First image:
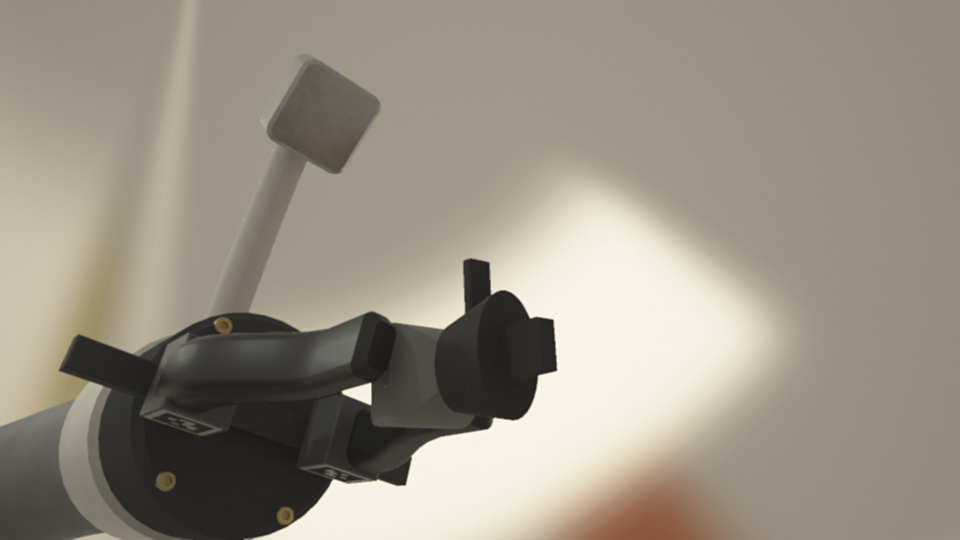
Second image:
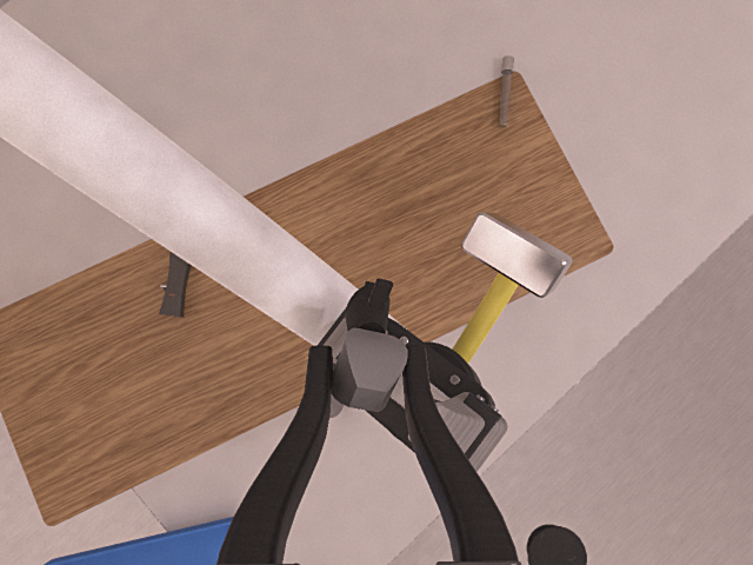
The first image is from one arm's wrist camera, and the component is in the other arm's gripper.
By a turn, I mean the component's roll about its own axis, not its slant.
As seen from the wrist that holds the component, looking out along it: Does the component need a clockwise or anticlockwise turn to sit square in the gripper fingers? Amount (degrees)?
Anticlockwise, 16 degrees
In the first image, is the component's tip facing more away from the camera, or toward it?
Toward
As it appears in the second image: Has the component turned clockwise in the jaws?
Yes
